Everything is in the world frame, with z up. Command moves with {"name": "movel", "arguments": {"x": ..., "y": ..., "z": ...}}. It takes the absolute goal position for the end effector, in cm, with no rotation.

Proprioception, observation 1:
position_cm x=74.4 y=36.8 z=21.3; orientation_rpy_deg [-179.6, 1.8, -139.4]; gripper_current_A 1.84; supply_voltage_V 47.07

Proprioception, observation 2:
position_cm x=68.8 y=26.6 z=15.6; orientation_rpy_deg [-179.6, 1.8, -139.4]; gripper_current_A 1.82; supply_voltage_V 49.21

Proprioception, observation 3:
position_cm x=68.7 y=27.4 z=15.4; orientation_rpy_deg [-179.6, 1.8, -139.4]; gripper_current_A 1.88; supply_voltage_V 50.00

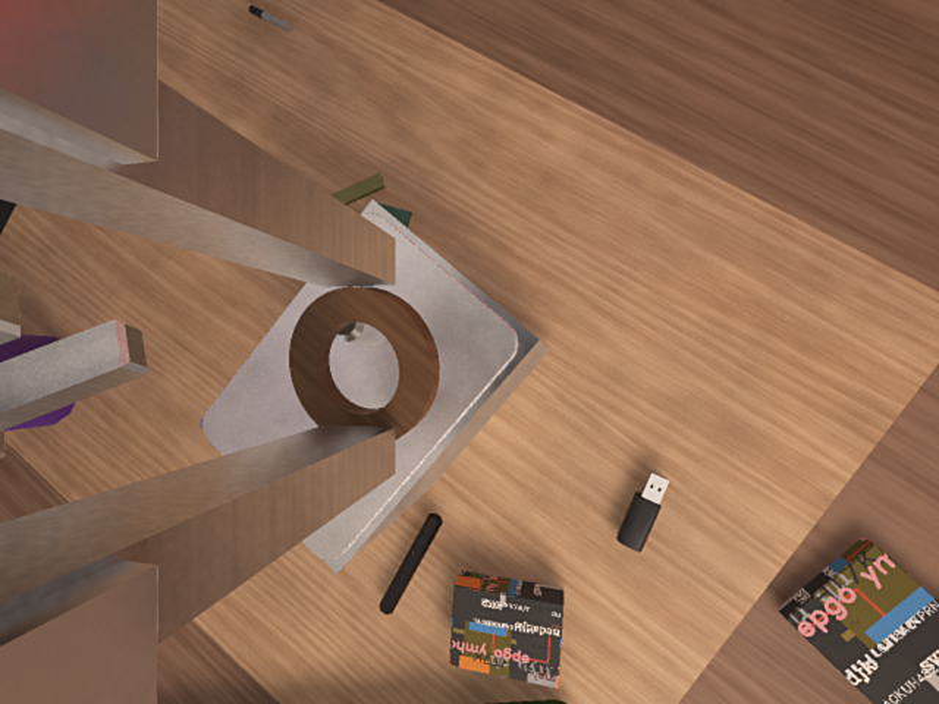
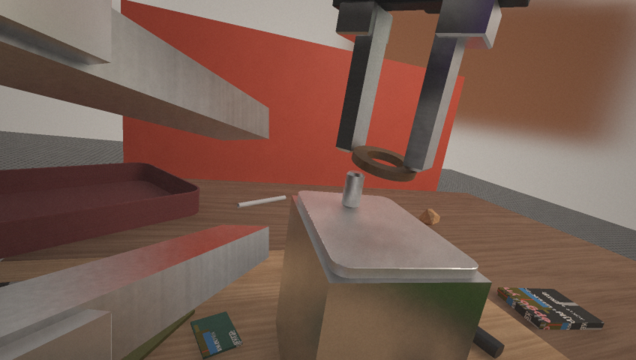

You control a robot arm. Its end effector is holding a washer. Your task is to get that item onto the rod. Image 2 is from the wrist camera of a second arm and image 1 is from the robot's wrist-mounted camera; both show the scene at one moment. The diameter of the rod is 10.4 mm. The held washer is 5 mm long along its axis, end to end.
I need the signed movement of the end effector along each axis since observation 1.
x=-5.7 y=-9.4 z=-5.9

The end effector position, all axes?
x=68.7 y=27.4 z=15.4
